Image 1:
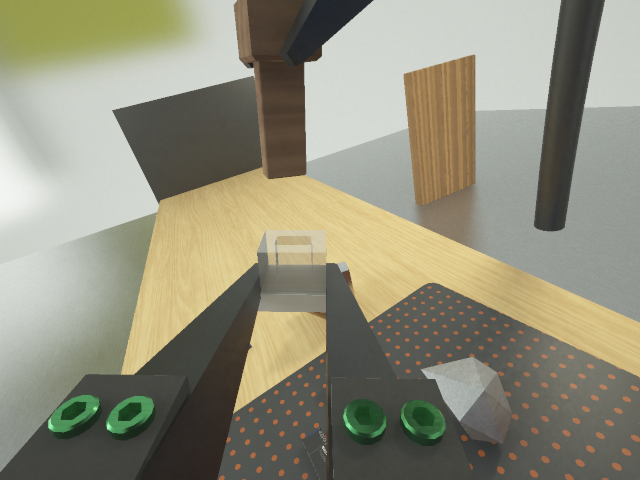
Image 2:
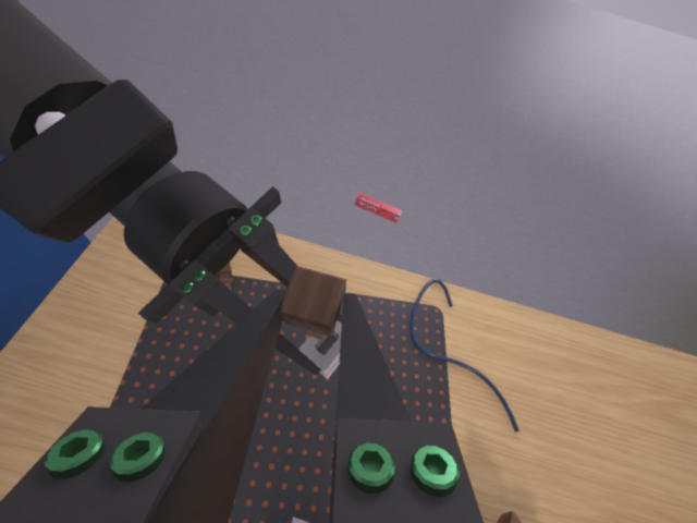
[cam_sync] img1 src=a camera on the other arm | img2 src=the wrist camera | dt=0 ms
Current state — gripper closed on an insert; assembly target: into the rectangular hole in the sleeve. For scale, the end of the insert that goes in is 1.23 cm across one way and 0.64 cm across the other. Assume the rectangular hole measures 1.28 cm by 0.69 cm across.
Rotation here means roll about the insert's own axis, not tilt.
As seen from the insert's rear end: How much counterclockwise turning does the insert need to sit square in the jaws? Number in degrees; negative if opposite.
13.6
